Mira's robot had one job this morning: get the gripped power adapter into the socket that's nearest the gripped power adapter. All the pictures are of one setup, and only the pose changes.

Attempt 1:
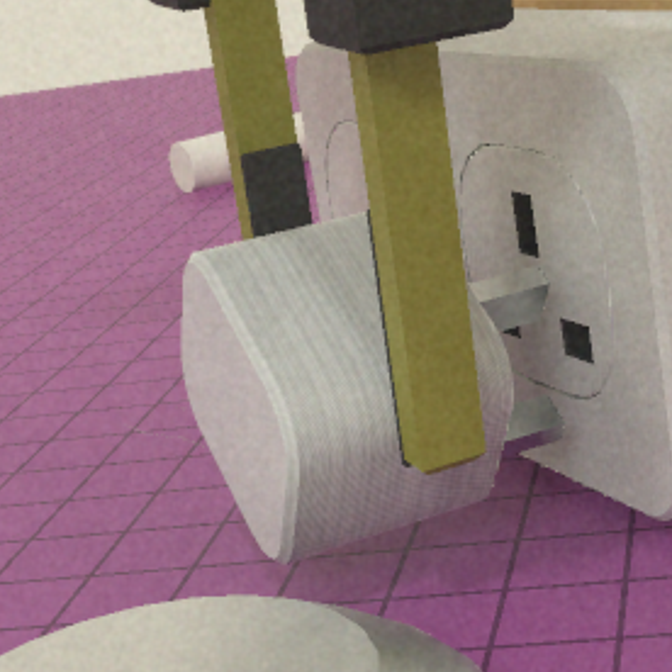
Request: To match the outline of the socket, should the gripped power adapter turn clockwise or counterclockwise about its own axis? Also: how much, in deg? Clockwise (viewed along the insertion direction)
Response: counterclockwise, 34°
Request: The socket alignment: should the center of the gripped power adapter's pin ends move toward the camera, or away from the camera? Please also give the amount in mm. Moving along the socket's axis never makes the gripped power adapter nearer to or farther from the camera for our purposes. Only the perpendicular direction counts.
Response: away, 1 mm
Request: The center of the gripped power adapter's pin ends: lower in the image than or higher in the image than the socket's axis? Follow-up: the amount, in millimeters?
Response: lower, 8 mm
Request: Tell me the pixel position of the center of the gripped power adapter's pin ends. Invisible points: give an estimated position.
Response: [532, 326]
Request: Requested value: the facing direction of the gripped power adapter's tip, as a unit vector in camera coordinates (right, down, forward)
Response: [0.88, -0.26, 0.40]
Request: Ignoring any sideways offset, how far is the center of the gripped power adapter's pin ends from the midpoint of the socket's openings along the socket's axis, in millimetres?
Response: 3 mm

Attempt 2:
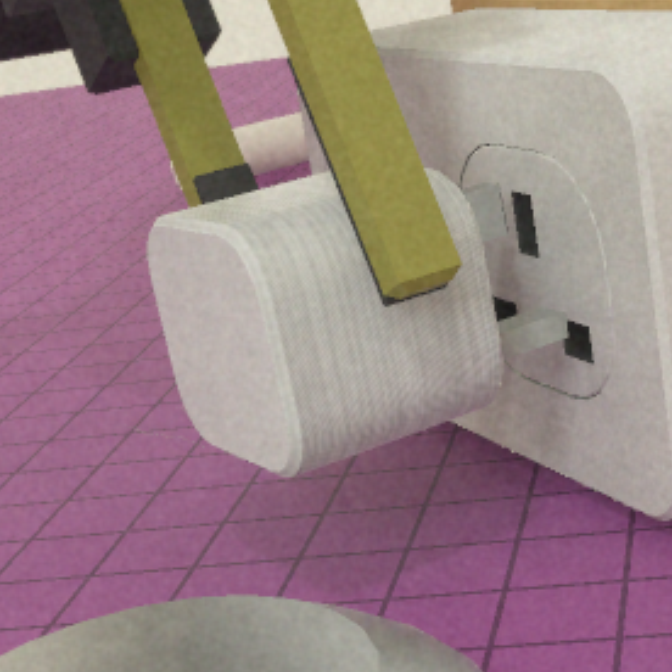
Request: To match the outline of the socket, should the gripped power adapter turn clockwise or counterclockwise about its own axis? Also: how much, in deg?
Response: clockwise, 2°
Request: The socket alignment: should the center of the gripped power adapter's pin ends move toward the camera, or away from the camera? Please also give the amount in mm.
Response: away, 1 mm
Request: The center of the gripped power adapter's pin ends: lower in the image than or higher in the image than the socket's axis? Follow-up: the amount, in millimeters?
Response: higher, 3 mm
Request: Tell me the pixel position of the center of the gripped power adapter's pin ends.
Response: [507, 254]
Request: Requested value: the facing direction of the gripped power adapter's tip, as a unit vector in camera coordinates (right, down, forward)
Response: [0.83, -0.30, 0.48]
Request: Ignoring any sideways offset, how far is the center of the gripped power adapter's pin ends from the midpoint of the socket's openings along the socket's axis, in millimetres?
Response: 4 mm

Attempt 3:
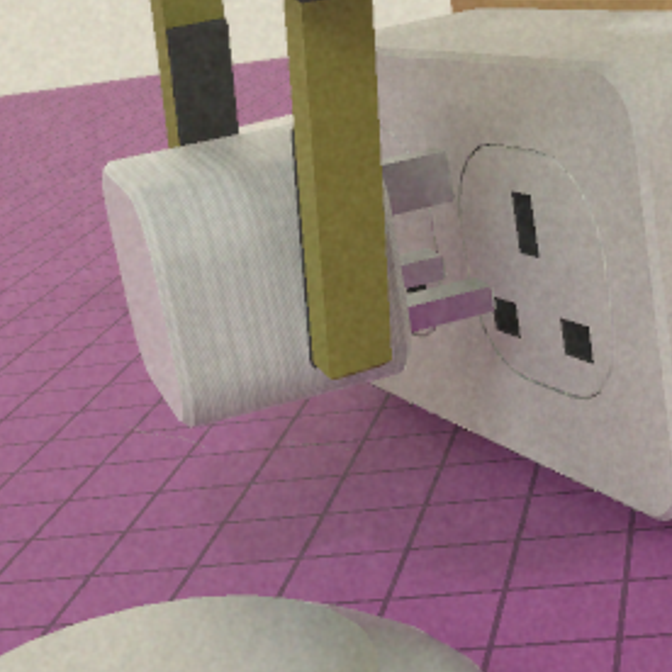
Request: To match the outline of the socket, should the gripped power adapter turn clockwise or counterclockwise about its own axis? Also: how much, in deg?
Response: counterclockwise, 2°
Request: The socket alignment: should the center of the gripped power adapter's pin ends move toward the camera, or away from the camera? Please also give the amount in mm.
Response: toward, 6 mm
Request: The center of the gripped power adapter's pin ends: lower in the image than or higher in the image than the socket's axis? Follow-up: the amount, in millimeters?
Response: higher, 11 mm
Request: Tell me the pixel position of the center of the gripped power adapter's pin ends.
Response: [454, 219]
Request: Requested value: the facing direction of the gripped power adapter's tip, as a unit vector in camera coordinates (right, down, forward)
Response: [0.92, -0.25, 0.30]
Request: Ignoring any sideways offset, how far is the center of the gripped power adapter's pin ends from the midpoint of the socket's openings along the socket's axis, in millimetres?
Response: 8 mm

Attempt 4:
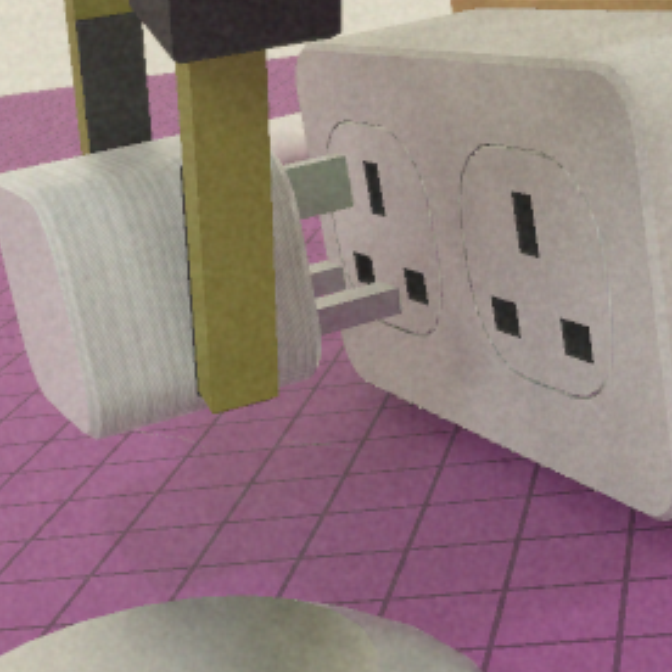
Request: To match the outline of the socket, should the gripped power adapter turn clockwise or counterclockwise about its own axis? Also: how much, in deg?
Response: 0°
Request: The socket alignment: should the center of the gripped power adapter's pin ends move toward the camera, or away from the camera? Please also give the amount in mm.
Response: toward, 10 mm
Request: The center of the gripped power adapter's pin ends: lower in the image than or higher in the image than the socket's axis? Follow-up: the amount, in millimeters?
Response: higher, 14 mm
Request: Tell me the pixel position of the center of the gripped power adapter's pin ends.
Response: [354, 226]
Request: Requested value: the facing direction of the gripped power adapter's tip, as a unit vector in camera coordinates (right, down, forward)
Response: [0.88, -0.27, 0.40]
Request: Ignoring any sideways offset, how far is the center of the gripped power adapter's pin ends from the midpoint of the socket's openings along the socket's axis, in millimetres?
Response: 23 mm

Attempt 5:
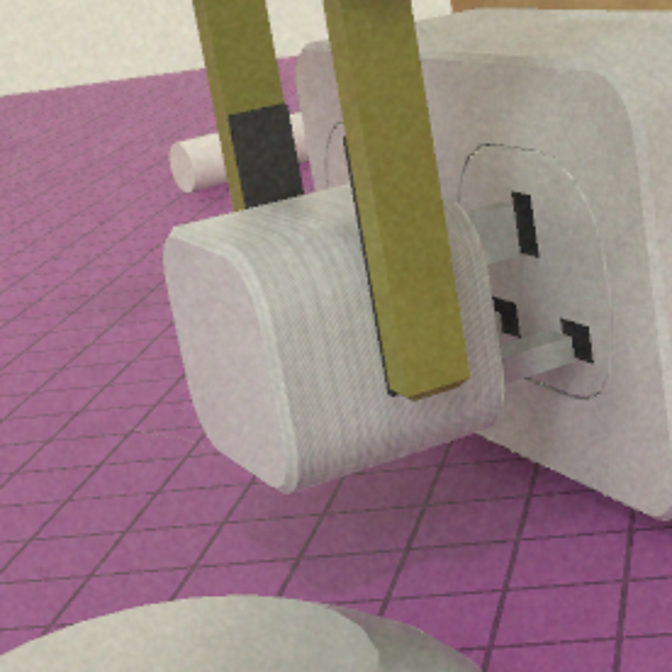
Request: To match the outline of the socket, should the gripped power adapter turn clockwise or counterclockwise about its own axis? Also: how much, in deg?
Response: 0°
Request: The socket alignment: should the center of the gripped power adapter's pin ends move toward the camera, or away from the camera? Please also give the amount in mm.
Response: 0 mm
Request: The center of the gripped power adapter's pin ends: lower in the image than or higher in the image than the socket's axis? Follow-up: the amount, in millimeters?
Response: 0 mm
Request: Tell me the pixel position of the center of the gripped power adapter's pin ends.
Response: [519, 274]
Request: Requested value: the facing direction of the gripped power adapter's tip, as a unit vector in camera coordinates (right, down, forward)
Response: [0.86, -0.28, 0.42]
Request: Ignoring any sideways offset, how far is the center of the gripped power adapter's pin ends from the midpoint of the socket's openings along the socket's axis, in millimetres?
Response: 2 mm

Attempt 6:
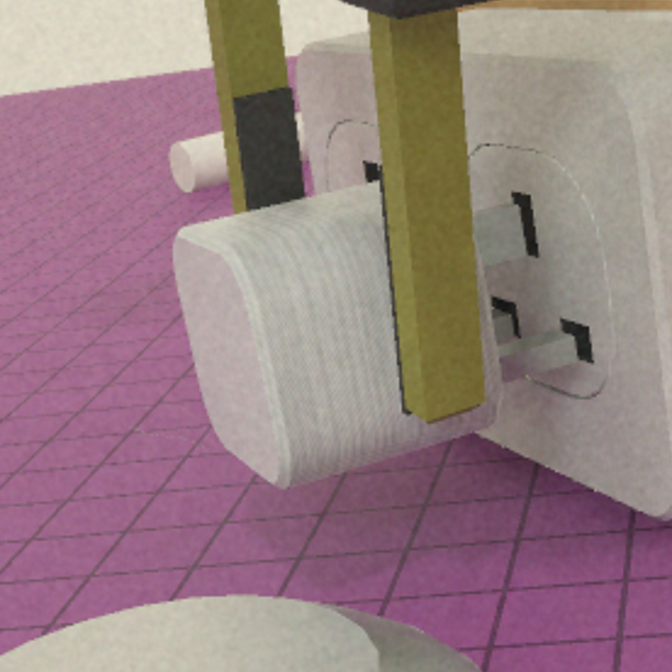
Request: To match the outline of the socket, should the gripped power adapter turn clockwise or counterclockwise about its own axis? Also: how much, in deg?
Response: clockwise, 2°
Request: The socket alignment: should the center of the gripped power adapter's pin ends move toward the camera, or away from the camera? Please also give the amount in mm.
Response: 0 mm
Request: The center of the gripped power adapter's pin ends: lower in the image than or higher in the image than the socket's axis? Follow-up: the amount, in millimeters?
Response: 0 mm
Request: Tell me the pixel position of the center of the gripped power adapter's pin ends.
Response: [527, 274]
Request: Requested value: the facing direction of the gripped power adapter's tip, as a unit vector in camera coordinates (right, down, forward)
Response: [0.89, -0.27, 0.37]
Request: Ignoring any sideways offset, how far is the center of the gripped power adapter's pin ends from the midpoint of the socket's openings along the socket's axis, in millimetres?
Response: 1 mm

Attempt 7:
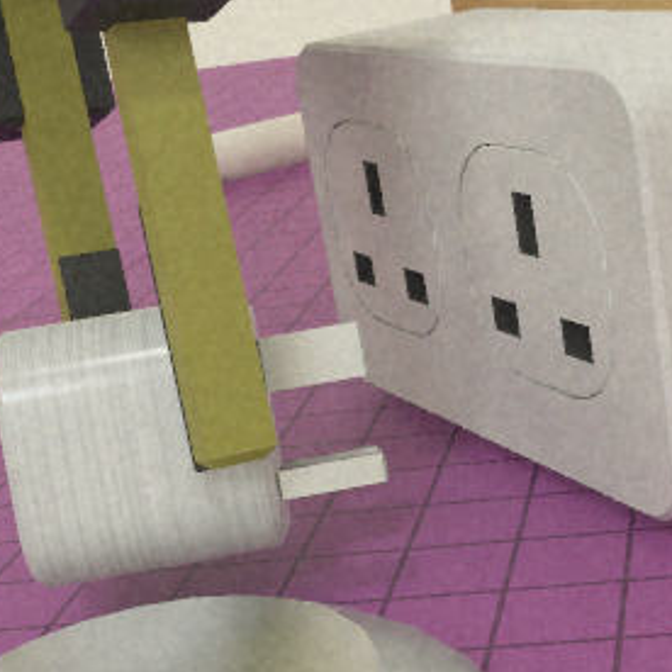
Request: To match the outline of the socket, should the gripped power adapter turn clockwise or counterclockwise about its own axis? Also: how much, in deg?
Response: clockwise, 16°
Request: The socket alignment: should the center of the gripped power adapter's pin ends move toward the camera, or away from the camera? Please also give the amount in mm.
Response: away, 2 mm
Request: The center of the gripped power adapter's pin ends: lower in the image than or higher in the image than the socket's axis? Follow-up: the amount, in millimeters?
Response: lower, 12 mm
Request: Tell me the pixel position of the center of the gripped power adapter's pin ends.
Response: [372, 398]
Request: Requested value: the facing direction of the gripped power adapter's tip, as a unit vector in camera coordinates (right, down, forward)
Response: [0.98, -0.18, 0.09]
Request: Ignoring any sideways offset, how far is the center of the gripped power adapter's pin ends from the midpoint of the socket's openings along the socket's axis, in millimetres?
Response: 32 mm

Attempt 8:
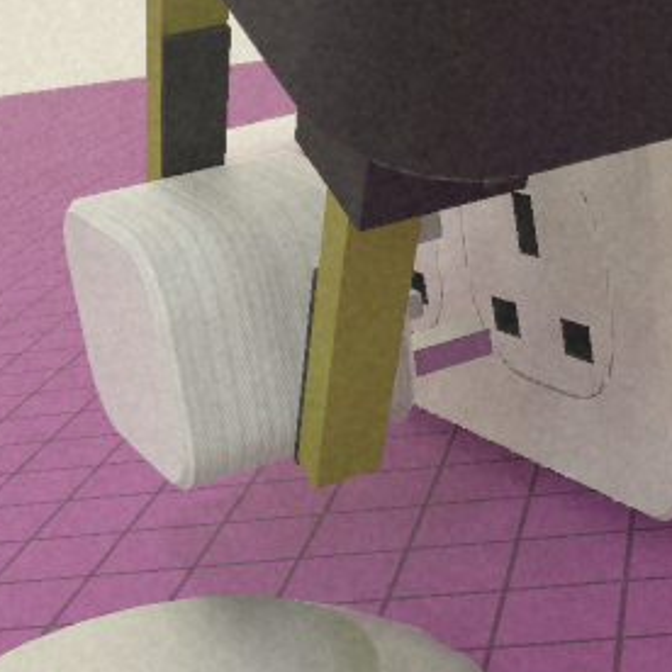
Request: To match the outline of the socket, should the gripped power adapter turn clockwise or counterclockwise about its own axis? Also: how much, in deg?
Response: counterclockwise, 5°
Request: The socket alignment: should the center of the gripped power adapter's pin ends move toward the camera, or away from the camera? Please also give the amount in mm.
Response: away, 5 mm
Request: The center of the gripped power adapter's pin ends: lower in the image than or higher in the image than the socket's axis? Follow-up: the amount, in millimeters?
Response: higher, 6 mm
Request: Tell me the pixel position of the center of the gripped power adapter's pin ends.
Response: [440, 256]
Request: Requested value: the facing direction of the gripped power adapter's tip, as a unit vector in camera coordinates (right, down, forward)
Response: [0.86, -0.28, 0.42]
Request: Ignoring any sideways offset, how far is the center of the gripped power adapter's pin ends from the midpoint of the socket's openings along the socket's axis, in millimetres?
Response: 17 mm
